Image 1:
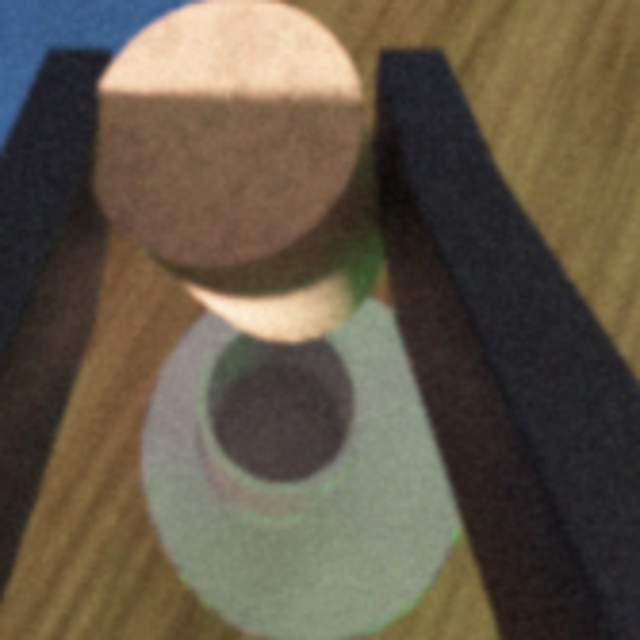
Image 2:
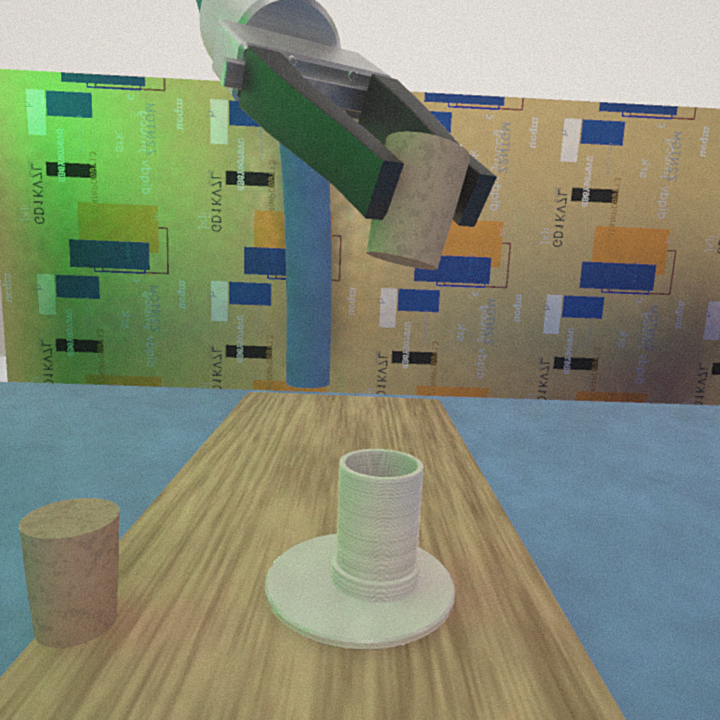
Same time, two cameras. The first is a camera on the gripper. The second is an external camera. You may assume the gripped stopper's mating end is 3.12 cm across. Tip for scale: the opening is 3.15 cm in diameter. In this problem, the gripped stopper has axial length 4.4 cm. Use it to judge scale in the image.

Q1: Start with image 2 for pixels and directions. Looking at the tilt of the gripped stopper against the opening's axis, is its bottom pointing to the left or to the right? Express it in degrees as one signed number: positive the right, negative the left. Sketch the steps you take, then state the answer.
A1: Bottom at (401, 261)
30 mm back along its center line: (419, 184)
If it were straight, that would be at (405, 180)
The difference has a component of 14.0 px to the right
At about 2.62 px/mm, that's 14.0 / 2.62 = 5.3 mm
Its rear end leans asin(5.3 / 30) = 10° that way, so its bottom points to the left
=> -10

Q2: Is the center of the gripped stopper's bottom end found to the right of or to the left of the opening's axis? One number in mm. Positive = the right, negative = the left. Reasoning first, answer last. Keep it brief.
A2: Bottom at (401, 261), opening at (381, 462)
Gap along the axis ≈ 85.3 mm
Pushed straight in, it lands at (390, 468)
Its miss has a component of 9.3 px to the right
Scale that way ≈ 2.37 px/mm
Offset = 9.3 / 2.37 = 3.9 mm
=> +3.9

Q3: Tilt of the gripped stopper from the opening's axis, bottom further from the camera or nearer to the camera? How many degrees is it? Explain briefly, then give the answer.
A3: If it were straight, the gripped stopper would be seen about 90° from end-on
It's seen about 97° from end-on
Its rear end leans 97 - 90 = 7° further from the camera, so its bottom points nearer to the camera
=> Nearer, 7 degrees

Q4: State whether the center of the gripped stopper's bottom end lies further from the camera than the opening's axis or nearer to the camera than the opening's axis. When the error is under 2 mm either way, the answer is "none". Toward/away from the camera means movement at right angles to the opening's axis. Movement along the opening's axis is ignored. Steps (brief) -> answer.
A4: Bottom at (401, 261), opening at (381, 462)
Gap along the axis ≈ 85.3 mm
Pushed straight in, it lands at (390, 468)
Its miss has a component of 5.2 px nearer to the camera
Scale that way ≈ 0.85 px/mm
Offset = 5.2 / 0.85 = 6.1 mm
=> Nearer
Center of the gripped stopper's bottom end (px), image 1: (290, 239)
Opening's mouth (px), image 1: (280, 399)
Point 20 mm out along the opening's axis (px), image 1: (282, 380)
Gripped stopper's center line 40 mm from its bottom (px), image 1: (228, 133)
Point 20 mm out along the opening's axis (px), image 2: (383, 417)
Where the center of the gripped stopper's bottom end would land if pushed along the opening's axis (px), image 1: (280, 362)

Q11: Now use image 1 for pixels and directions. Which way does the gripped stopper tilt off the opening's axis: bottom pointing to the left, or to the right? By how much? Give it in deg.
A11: Right, 12 degrees
